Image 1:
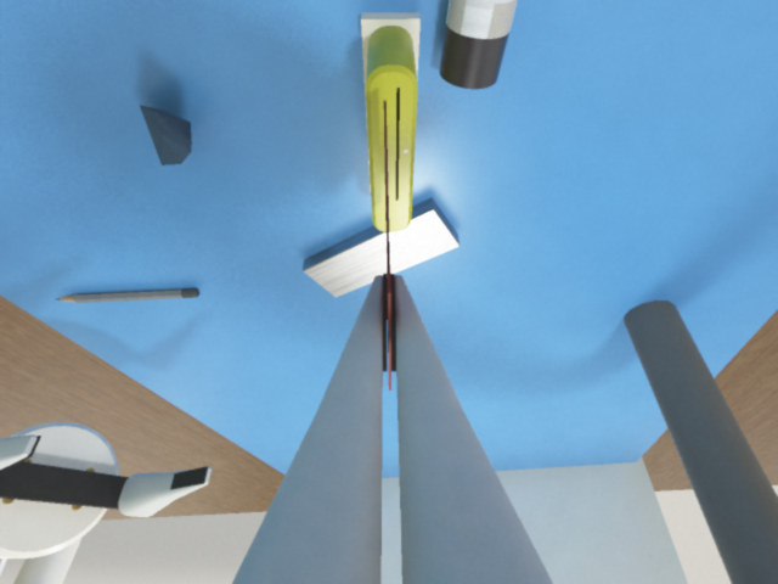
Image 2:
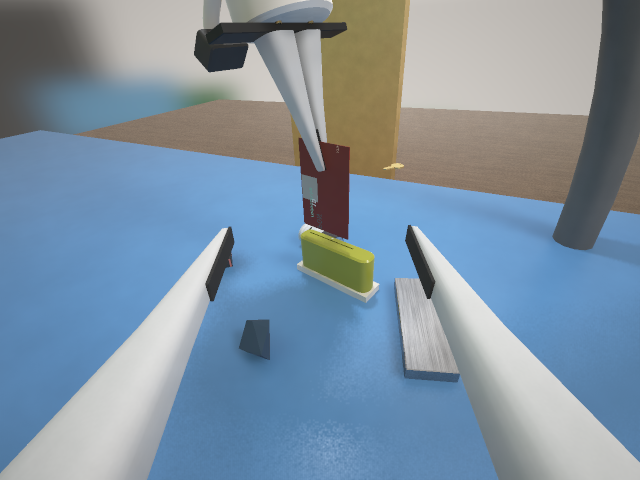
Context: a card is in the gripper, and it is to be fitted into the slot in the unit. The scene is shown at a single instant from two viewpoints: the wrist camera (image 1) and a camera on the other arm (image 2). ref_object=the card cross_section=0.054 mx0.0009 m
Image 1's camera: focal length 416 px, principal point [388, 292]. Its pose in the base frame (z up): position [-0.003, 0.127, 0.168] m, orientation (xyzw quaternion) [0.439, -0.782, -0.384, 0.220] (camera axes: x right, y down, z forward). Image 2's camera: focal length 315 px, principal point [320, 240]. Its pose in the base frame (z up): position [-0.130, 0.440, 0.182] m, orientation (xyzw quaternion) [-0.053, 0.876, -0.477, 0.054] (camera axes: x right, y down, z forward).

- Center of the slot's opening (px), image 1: [397, 150]
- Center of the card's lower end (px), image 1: [385, 164]
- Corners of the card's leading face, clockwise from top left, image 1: [383, 103], [386, 103], [387, 212], [385, 212]
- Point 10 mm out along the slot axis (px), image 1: [398, 164]
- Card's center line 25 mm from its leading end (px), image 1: [386, 205]
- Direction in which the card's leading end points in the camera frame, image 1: [-0.02, -0.80, 0.61]
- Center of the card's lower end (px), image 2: [325, 231]
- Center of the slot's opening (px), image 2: [330, 240]
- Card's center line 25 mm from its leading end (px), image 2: [324, 208]
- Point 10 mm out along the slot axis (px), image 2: [330, 231]
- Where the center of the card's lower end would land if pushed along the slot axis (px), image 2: [325, 241]
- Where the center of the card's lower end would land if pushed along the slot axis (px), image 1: [385, 146]

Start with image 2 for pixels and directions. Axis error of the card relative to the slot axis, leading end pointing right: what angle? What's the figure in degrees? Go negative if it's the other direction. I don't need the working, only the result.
-1

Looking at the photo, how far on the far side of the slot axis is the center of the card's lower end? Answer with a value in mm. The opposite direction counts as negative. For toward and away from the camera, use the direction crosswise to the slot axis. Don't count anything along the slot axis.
-3

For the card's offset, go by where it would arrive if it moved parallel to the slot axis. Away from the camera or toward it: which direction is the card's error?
Toward the camera.

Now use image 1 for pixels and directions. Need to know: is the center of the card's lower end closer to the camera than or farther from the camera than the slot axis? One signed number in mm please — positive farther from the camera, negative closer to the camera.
-2

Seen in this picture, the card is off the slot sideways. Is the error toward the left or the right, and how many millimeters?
Toward the left, 5 mm

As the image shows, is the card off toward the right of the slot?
No
